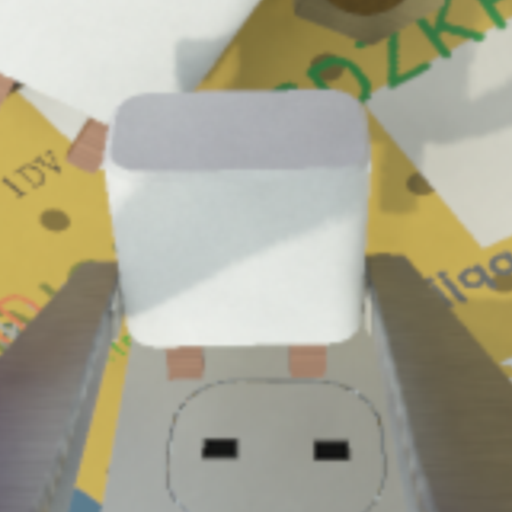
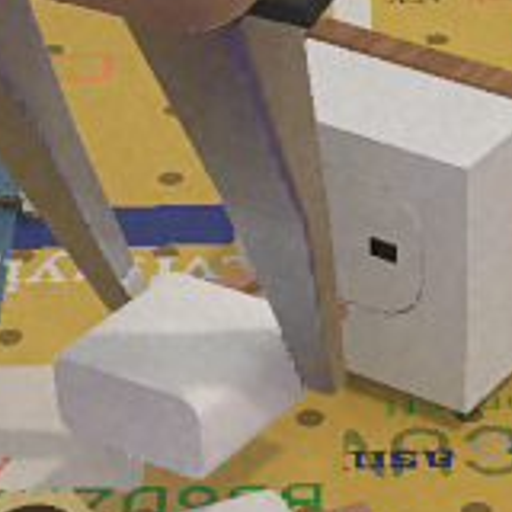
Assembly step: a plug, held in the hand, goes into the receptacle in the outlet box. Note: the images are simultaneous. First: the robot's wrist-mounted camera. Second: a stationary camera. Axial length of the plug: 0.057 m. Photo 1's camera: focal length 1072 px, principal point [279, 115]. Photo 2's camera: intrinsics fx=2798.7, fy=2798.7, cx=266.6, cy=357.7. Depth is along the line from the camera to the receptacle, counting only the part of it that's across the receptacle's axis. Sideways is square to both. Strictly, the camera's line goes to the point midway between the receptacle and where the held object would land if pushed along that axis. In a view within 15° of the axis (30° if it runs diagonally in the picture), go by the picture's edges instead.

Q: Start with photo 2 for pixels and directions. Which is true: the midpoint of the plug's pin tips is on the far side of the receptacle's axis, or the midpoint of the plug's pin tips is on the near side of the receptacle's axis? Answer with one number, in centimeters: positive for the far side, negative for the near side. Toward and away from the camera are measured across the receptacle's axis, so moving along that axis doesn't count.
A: -0.44
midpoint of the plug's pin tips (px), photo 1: [247, 371]
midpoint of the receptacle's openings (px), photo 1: [275, 449]
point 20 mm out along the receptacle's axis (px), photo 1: [274, 384]
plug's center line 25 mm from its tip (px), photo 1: [243, 276]
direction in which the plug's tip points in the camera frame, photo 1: [0.01, 0.78, 0.62]
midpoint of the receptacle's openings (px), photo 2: [341, 236]
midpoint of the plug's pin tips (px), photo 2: [293, 290]
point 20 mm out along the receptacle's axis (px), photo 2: [289, 277]
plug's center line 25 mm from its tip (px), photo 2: [223, 344]
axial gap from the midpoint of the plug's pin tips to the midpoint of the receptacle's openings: 2.55 cm
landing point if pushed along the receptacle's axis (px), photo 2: [359, 236]
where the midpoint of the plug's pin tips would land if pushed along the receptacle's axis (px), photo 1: [251, 455]
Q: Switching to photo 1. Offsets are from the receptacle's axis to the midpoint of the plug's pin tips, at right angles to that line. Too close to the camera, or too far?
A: Too close.
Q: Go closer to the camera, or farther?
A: Farther.
